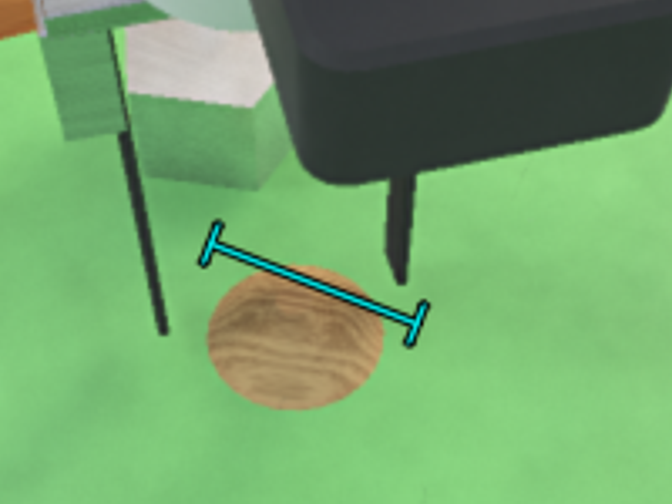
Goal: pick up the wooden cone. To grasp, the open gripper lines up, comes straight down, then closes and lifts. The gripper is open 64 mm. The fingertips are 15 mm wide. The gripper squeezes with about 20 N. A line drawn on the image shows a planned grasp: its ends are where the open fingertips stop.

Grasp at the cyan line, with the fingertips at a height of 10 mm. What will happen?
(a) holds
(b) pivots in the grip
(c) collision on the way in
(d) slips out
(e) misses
d
